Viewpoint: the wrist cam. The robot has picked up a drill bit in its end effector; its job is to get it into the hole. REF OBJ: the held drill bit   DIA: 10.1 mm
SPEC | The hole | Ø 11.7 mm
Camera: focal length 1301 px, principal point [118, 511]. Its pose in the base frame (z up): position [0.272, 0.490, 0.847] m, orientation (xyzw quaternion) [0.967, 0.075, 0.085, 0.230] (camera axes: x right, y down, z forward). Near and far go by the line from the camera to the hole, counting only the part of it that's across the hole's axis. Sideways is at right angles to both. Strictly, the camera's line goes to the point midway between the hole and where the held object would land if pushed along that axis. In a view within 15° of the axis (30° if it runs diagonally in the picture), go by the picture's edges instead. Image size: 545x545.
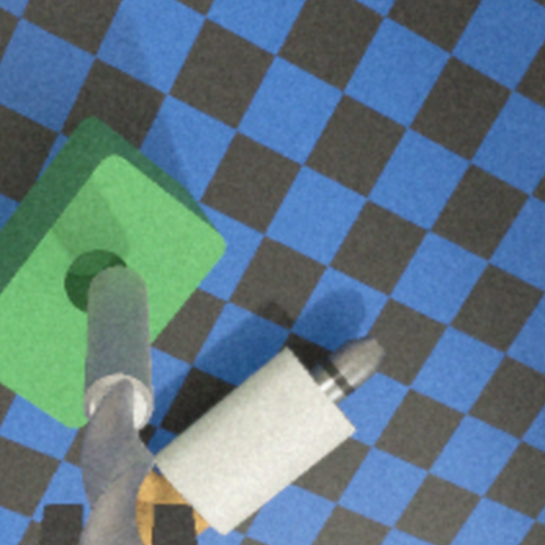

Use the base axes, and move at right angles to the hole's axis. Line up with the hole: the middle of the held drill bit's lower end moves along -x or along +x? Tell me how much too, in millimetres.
-x, 2.8 mm

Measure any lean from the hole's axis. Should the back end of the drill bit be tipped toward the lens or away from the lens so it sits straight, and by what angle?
Toward the lens, 2.8°

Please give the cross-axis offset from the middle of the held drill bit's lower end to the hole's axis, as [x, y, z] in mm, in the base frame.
[-2.8, -0.4, 0.0]

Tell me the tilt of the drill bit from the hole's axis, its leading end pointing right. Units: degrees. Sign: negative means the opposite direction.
9.0

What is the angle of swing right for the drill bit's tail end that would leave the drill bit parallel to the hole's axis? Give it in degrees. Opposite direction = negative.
9.0

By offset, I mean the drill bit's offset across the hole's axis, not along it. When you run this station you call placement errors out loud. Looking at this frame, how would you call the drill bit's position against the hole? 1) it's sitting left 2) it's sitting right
2

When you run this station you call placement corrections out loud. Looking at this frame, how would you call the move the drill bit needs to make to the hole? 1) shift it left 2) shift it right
1

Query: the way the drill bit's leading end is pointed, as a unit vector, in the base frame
[0.11, 0.12, -0.99]

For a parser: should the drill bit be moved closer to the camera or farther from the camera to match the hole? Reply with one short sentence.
It should be moved closer to the camera.

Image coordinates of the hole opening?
[97, 282]

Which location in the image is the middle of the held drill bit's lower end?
[118, 291]

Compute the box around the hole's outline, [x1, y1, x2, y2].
[64, 249, 131, 314]

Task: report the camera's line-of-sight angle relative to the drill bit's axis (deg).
23.7 deg

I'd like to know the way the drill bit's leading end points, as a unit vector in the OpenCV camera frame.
[0.00, -0.55, 0.84]

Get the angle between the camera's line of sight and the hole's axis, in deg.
18.6 deg

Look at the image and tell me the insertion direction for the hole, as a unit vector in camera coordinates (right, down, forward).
[-0.13, -0.46, 0.88]

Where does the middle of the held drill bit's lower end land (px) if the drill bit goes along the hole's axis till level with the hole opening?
[114, 282]
